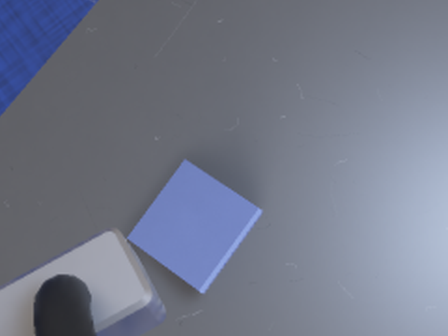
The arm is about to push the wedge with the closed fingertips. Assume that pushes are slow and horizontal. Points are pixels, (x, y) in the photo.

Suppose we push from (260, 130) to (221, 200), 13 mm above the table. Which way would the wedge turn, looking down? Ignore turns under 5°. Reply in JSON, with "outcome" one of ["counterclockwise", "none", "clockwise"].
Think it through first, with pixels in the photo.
In the photo, it goes mostly down.
The center of mass is at (204, 233).
The push's line passes through the center of mass.
Pushing down, through the center of mass, slides it with almost no turn.
Answer: {"outcome": "none"}
